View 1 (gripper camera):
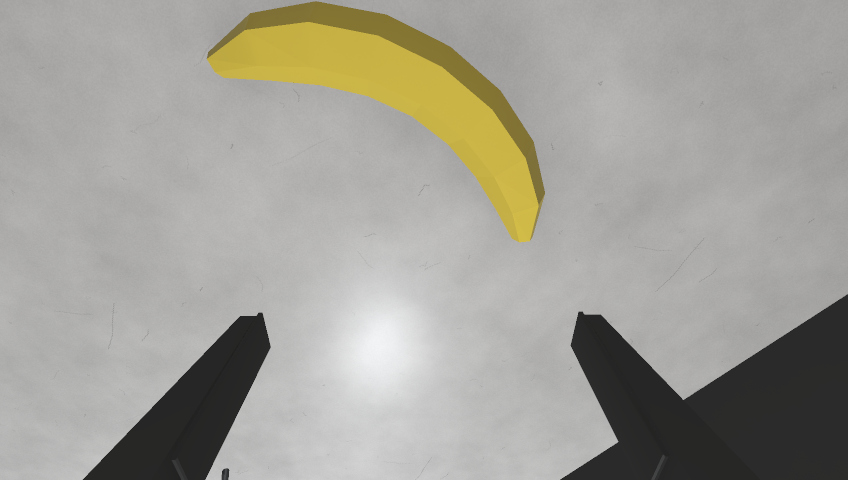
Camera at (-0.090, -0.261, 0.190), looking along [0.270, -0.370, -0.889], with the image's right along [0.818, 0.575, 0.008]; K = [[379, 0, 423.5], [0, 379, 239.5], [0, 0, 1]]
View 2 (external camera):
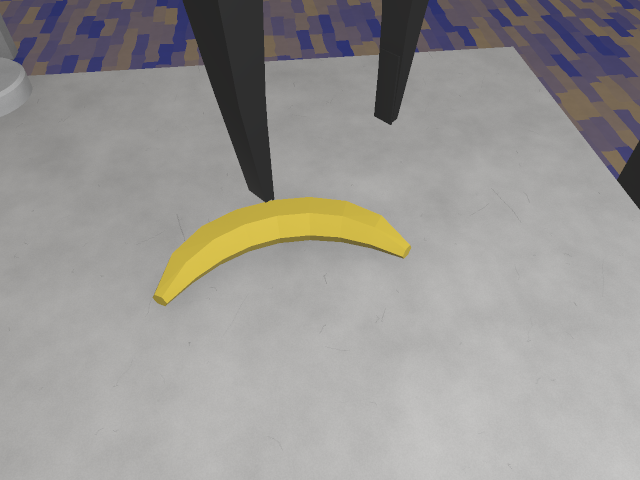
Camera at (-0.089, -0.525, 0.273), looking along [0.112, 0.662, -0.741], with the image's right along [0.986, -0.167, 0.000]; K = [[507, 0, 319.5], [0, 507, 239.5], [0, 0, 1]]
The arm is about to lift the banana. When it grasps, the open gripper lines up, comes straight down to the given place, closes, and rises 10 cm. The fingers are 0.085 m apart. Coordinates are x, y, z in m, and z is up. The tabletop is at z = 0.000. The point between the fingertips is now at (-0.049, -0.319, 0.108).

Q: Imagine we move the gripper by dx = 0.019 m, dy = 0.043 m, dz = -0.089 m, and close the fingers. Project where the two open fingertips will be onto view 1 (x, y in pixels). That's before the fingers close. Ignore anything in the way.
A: (415, 158) and (600, 158)

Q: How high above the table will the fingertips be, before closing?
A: 0.019 m

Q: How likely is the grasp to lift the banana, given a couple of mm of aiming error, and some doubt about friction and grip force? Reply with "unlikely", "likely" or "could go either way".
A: unlikely
